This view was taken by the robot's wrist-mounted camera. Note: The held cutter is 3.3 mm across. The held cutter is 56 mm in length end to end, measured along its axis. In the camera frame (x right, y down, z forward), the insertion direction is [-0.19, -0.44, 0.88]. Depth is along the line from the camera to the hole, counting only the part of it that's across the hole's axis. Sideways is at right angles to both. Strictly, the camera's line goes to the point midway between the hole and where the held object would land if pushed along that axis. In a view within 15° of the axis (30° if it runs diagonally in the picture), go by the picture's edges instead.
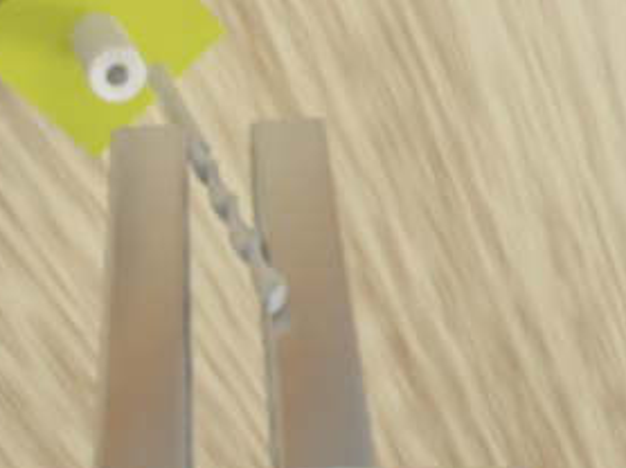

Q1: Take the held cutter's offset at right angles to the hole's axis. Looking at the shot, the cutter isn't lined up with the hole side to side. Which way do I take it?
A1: Left

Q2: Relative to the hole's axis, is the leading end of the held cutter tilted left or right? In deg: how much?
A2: right, 2 degrees

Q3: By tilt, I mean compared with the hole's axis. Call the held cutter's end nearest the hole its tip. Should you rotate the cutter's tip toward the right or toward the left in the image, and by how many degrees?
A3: Toward the left, 2°

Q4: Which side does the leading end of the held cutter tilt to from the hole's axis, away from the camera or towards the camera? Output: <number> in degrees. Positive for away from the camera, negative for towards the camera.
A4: -2

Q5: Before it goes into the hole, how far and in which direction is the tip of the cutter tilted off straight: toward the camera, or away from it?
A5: 2° toward the camera

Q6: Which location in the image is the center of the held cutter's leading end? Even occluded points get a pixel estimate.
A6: (155, 71)

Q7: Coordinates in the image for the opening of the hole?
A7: (117, 76)

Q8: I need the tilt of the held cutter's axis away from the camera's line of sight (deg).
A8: 28 degrees

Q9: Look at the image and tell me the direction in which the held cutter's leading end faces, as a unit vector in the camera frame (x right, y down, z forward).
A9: [-0.18, -0.49, 0.86]

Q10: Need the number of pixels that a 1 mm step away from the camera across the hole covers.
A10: 6.2

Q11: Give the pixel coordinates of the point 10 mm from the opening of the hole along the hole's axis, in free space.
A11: (131, 102)

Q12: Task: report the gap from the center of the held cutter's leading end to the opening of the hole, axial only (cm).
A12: 0.2 cm

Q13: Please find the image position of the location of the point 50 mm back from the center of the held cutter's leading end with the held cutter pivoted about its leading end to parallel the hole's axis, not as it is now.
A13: (265, 244)

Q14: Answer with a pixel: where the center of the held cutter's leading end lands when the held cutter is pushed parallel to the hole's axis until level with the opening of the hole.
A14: (152, 66)
